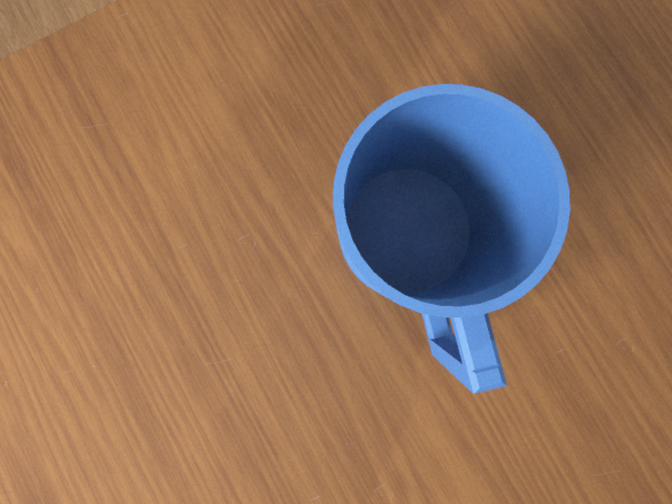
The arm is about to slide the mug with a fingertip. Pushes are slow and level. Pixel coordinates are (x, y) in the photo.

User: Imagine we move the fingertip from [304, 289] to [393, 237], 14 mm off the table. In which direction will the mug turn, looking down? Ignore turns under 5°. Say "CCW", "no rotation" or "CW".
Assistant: CW
